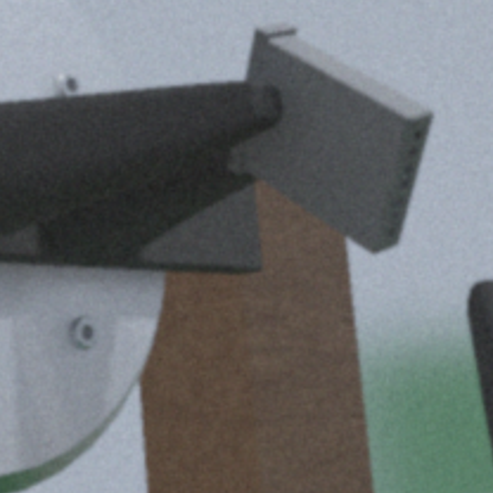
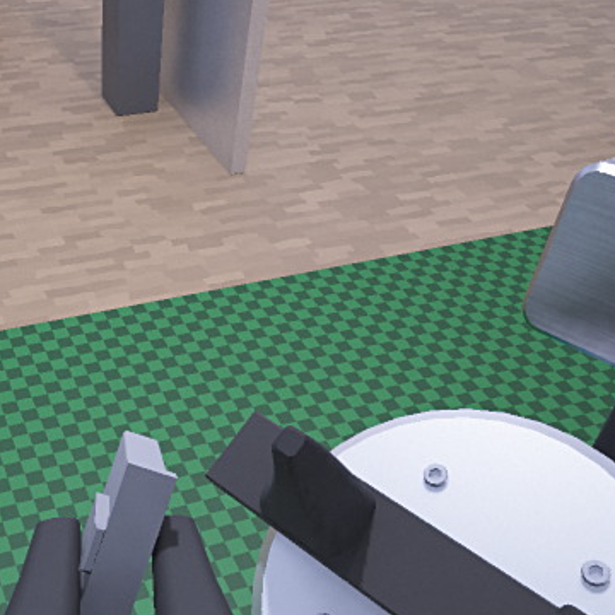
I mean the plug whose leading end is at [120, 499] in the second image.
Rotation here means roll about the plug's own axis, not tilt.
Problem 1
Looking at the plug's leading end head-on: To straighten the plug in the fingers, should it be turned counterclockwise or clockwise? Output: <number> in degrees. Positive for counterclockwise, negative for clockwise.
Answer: -19

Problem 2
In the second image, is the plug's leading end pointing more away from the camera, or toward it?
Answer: Away

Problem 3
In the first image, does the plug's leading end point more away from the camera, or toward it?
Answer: Toward

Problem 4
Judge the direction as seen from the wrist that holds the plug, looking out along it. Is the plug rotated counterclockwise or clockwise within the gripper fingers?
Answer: Clockwise
